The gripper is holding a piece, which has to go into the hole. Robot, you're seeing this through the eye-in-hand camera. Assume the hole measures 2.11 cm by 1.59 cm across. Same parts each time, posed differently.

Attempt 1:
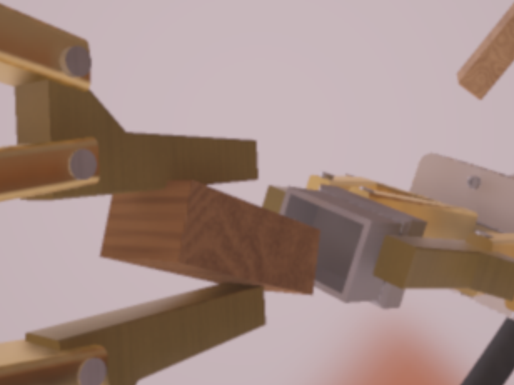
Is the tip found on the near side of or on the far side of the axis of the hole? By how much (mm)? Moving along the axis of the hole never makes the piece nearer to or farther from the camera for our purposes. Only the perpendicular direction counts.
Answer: 1.3 mm to the far side
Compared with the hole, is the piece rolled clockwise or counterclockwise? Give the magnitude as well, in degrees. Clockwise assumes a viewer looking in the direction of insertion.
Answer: 19 degrees counterclockwise
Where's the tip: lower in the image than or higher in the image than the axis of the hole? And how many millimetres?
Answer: 4.2 mm lower
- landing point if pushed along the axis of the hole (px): (310, 260)
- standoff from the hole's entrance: 11.4 mm

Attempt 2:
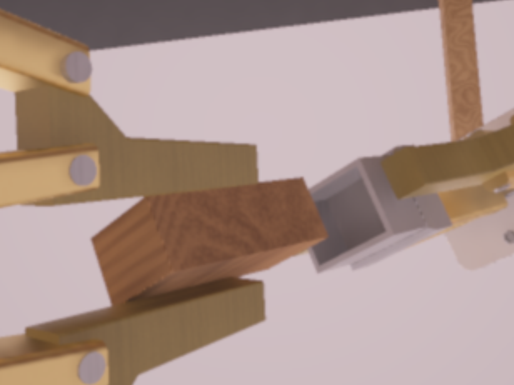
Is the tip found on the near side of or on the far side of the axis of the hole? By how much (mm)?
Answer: 1.0 mm to the far side
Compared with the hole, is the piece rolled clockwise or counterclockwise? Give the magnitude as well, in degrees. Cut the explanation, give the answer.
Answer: 0 degrees
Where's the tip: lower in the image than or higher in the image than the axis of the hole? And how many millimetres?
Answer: 0.6 mm higher
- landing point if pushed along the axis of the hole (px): (333, 215)
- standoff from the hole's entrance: 17.0 mm

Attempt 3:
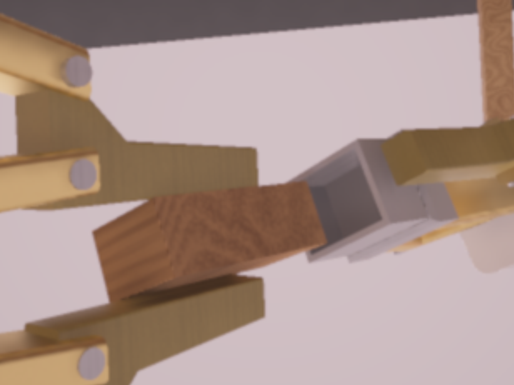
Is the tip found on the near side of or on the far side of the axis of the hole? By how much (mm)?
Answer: 8.1 mm to the far side
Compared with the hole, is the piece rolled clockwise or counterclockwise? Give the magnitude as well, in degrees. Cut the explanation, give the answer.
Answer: 4 degrees clockwise
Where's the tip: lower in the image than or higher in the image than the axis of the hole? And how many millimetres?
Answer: 3.4 mm lower
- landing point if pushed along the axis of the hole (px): (306, 222)
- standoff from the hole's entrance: 6.8 mm

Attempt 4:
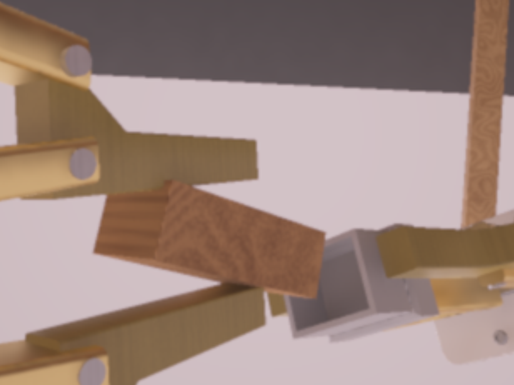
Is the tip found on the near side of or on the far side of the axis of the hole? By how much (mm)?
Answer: 0.8 mm to the near side
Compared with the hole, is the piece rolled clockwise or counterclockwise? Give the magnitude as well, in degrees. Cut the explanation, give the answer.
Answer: 20 degrees clockwise
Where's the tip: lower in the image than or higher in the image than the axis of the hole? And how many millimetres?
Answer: 4.8 mm higher
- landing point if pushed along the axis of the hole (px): (325, 262)
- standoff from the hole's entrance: 13.0 mm
